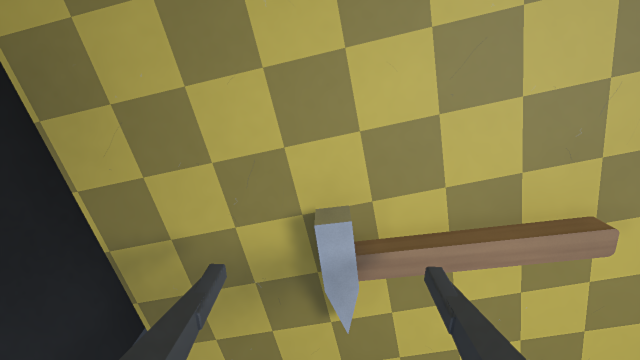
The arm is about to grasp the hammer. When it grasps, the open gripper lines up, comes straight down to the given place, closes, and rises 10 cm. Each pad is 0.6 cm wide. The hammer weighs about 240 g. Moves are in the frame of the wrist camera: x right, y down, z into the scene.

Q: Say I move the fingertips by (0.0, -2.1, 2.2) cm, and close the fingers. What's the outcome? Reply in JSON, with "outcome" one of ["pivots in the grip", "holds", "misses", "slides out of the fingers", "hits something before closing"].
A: {"outcome": "holds"}
